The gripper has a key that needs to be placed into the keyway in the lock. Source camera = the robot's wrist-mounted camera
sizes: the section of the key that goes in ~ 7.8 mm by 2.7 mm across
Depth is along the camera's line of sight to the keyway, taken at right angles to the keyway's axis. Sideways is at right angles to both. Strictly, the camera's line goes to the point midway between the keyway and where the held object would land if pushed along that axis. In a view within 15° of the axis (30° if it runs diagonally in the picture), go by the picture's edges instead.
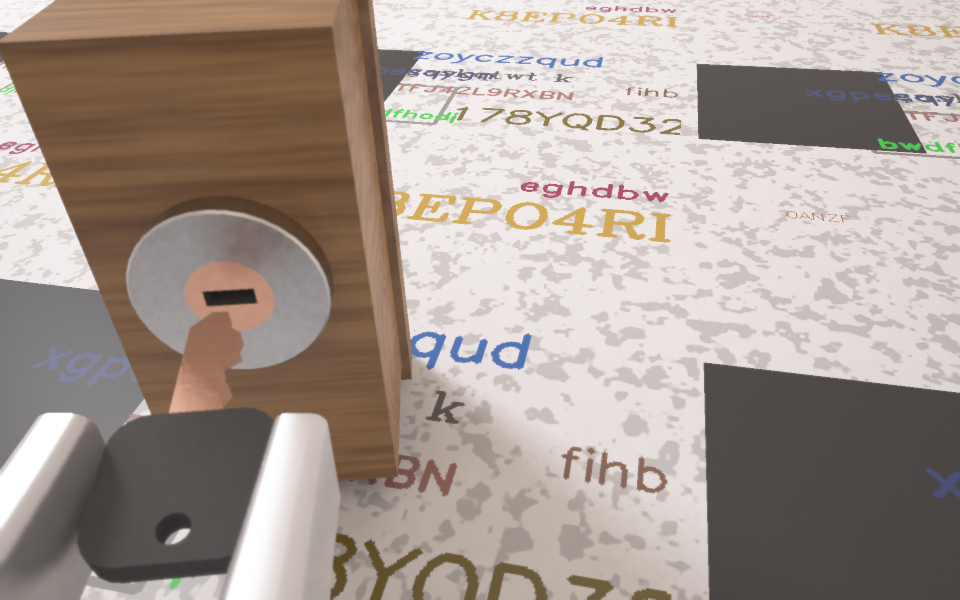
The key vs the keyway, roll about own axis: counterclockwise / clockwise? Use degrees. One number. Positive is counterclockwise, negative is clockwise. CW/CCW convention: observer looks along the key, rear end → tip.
-2
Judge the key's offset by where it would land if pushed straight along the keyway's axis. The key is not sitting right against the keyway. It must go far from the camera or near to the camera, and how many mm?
Far from the camera, by 1 mm.
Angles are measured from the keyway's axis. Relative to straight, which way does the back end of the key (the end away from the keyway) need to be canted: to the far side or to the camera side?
Camera side
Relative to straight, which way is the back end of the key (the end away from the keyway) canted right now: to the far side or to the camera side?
Far side
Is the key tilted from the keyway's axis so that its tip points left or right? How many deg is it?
Left, 5 degrees
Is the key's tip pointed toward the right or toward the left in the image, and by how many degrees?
Toward the left, 5°
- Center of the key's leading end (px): (222, 318)
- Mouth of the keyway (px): (230, 297)
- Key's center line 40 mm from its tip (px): (170, 568)
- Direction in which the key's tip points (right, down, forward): [-0.10, -0.69, 0.72]
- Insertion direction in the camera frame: [-0.06, -0.60, 0.80]
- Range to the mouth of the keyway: 12.6 cm
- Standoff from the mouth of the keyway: 7 mm
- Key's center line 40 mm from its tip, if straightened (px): (143, 546)
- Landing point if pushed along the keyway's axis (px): (231, 290)
